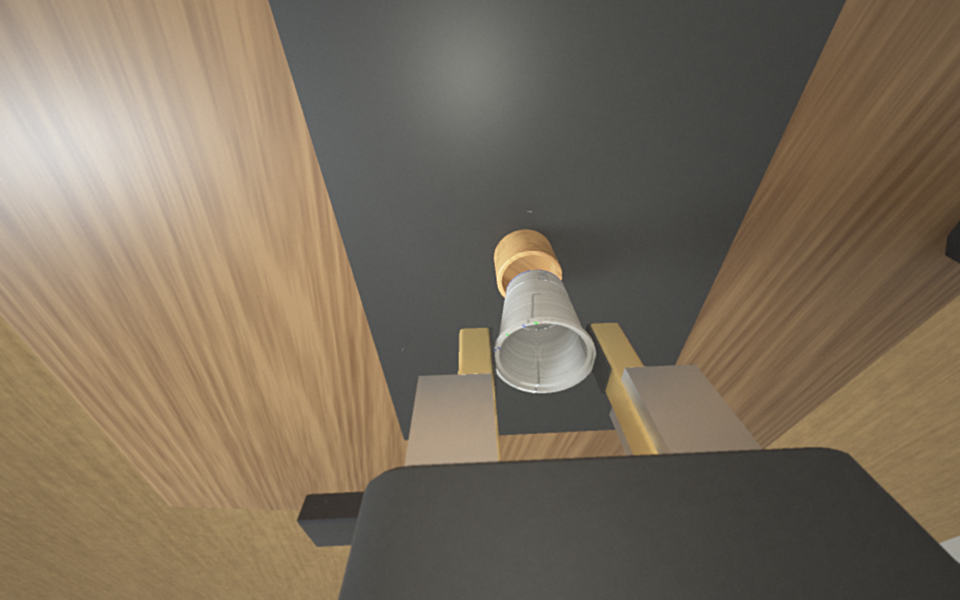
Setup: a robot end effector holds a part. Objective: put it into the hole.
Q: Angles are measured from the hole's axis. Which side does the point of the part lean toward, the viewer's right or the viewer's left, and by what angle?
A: The viewer's right, 5°
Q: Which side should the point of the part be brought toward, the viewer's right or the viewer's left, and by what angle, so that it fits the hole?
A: The viewer's left, 5°
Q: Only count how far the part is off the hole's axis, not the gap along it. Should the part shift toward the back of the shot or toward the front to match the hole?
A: Toward the back
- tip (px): (535, 294)
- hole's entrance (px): (529, 280)
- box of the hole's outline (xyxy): [501, 255, 558, 302]
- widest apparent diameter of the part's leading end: 59 px
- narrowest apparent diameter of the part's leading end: 47 px
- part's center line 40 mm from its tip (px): (543, 359)
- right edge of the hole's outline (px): (557, 271)
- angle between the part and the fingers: 6°
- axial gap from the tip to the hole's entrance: 21.6 mm
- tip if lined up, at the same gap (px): (537, 305)
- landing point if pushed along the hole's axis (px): (527, 269)
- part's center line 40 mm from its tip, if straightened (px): (554, 359)
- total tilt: 6°
